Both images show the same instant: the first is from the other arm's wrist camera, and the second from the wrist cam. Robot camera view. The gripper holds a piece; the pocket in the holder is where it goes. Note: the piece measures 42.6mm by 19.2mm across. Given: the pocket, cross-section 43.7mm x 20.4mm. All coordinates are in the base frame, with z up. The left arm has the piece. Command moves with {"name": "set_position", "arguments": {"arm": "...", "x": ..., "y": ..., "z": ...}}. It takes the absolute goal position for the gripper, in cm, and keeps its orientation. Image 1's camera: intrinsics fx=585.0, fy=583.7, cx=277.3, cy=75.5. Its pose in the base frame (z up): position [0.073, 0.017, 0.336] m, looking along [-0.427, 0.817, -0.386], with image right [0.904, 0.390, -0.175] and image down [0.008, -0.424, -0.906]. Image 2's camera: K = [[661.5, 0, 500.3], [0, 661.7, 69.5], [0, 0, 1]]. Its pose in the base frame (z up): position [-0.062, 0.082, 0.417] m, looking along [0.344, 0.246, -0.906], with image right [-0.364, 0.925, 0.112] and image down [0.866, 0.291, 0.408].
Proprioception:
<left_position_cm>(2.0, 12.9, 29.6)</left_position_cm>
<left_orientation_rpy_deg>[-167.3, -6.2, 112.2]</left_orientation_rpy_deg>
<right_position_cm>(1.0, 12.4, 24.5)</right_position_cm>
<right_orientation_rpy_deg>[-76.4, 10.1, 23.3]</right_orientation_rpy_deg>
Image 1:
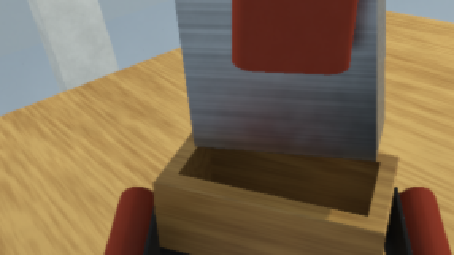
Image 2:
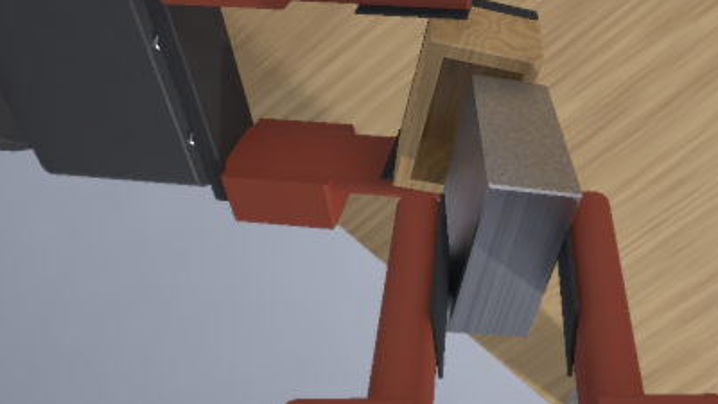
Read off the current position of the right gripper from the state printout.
(1.0, 12.4, 24.5)
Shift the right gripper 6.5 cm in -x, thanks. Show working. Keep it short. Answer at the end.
Now at (1.0, 12.4, 24.5)
Move by (-6.5, 0.0, 0.0)
x: 1.0 - 6.5 = -5.5
y: 12.4 + 0.0 = 12.4
z: 24.5 + 0.0 = 24.5
Final answer: {"name": "set_position", "arguments": {"arm": "right", "x": -5.5, "y": 12.4, "z": 24.5}}
